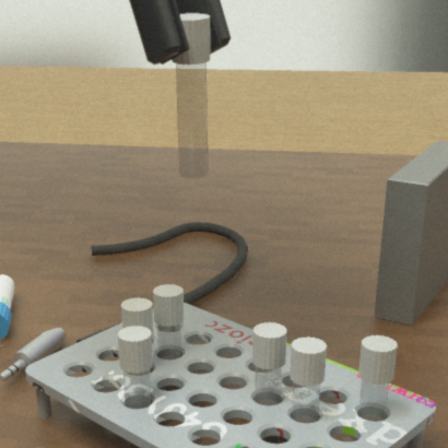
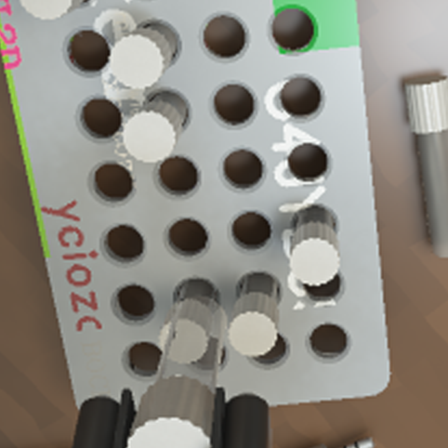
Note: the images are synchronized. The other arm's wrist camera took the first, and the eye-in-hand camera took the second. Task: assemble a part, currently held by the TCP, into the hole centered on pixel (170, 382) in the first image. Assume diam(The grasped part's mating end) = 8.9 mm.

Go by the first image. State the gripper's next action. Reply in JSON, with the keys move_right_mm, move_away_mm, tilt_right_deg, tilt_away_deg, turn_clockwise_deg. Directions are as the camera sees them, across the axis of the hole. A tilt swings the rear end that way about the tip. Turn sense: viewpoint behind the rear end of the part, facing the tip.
{"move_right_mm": -9.2, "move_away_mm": 6.2, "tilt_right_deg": 1, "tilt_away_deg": 2, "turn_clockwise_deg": 0}
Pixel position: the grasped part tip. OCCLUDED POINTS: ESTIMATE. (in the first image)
(193, 174)
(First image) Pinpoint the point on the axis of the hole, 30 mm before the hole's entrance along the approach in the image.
(167, 306)
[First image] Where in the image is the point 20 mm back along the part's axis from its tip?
(192, 109)
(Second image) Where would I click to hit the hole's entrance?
(251, 232)
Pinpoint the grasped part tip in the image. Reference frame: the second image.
(200, 318)
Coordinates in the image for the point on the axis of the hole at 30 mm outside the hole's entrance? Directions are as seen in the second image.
(241, 276)
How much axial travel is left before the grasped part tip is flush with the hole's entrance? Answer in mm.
77.4 mm
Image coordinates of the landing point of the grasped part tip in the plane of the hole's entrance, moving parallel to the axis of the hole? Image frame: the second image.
(236, 190)
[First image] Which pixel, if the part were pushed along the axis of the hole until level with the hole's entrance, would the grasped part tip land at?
(196, 390)
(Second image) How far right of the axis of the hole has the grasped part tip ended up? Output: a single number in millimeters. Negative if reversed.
-5.8
